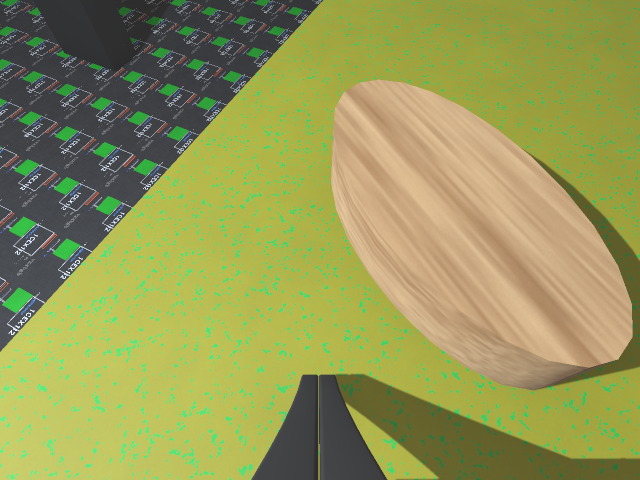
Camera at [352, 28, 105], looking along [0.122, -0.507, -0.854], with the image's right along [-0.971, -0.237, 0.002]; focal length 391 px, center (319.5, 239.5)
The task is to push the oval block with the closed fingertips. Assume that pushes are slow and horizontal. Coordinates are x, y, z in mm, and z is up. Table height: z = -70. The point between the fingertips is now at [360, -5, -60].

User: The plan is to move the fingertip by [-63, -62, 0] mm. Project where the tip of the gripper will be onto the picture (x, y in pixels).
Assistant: [481, 280]

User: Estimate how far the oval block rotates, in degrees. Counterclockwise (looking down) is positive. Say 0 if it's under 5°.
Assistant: 24
